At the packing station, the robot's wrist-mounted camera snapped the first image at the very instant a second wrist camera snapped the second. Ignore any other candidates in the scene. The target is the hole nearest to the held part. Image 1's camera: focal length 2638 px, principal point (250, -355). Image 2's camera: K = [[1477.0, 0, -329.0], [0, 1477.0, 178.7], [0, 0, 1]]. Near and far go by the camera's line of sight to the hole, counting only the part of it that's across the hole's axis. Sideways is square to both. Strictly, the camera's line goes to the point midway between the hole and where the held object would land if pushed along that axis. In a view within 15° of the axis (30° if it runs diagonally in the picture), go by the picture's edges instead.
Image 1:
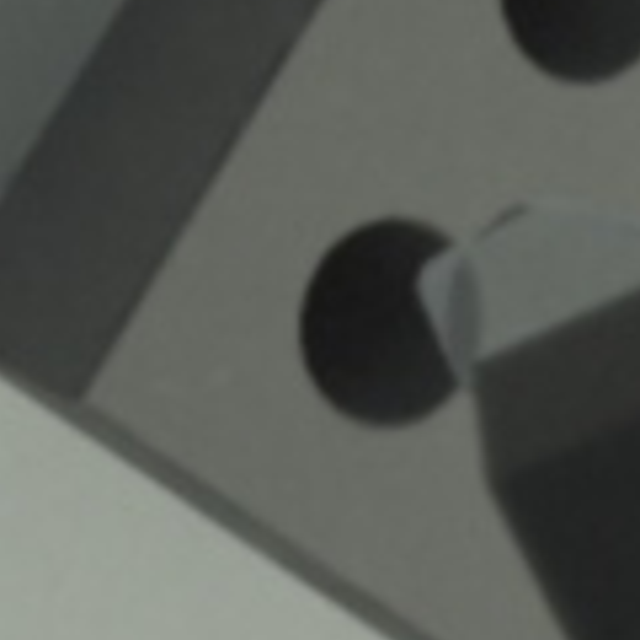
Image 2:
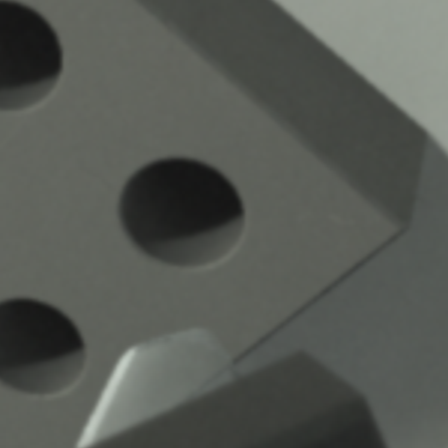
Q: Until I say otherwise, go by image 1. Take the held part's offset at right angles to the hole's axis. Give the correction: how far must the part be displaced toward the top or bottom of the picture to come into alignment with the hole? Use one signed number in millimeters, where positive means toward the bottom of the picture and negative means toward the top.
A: +3.5 mm
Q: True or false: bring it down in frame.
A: True
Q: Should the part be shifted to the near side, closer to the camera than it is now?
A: No
